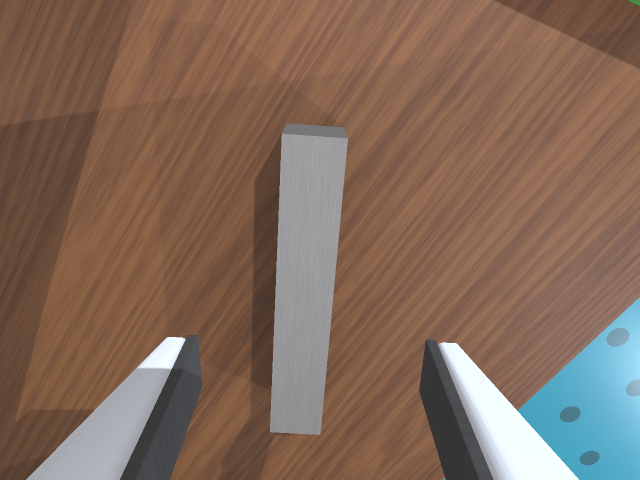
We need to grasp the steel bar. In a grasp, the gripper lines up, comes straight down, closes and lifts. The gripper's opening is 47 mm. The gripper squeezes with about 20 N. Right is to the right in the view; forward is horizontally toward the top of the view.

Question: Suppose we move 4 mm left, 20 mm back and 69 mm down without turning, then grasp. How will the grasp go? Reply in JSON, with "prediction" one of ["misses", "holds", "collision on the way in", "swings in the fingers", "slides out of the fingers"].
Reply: {"prediction": "holds"}

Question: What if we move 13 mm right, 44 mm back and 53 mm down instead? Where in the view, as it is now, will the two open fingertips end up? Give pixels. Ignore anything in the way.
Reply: [285, 370] and [416, 372]

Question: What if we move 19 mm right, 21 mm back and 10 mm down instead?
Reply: [295, 405] and [481, 408]
